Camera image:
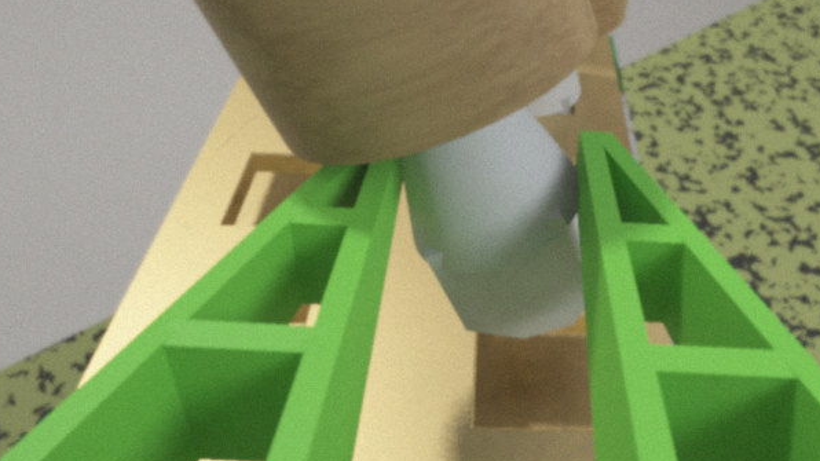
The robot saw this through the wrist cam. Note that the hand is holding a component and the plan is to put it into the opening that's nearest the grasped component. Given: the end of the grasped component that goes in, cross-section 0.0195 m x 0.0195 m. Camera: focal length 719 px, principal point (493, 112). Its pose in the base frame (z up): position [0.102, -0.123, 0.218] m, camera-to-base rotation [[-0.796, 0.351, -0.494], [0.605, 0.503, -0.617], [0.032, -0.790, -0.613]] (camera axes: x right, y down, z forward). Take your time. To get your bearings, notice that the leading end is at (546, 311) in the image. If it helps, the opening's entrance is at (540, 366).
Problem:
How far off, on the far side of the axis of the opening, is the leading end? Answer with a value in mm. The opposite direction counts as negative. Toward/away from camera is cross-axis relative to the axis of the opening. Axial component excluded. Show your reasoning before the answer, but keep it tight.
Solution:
Leading end at (546, 311), opening at (540, 366)
Gap along the axis ≈ 12.3 mm
Pushed straight in, it lands at (540, 355)
Its miss has a component of 10.7 px further from the camera
Scale that way ≈ 5.06 px/mm
Offset = 10.7 / 5.06 = 2.1 mm
Final answer: 2.1
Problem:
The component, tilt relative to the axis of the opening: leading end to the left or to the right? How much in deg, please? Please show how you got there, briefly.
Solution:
Leading end at (546, 311)
50 mm back along its center line: (428, 60)
If it were straight, that would be at (577, 57)
The difference has a component of 150.0 px to the left
At about 7.95 px/mm, that's 150.0 / 7.95 = 18.9 mm
Its upper end leans asin(18.9 / 50) = 22° that way, so its leading end points to the right
Final answer: 22° right
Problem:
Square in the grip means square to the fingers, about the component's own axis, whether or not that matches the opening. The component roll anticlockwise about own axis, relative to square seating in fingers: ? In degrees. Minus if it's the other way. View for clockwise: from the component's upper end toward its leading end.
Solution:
4
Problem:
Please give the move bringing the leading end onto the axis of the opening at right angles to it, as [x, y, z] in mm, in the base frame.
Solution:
[1.4, 1.6, 0.0]
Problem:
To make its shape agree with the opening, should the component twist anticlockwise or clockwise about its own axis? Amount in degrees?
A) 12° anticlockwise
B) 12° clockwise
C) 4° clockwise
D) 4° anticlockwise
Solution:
C
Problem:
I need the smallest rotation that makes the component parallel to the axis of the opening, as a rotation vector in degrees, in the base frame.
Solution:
[-17, -15, 0]
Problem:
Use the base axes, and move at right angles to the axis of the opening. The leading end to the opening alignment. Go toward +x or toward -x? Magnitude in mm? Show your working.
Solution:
Move to the right ≈ 0.1 mm, along [-0.69, 0.72, 0.00]
Move further from the camera ≈ -2.1 mm, along [-0.72, -0.69, 0.00]
x: 0.1 × -0.69 + -2.1 × -0.72 = 1.4 mm
Final answer: 1.4 mm +x
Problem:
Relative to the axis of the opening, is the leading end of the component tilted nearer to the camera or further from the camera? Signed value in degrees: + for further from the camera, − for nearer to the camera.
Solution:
-1
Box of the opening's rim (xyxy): [473, 310, 611, 430]
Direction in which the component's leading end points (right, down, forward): [0.34, 0.79, 0.51]
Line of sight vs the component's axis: 43°
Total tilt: 22°
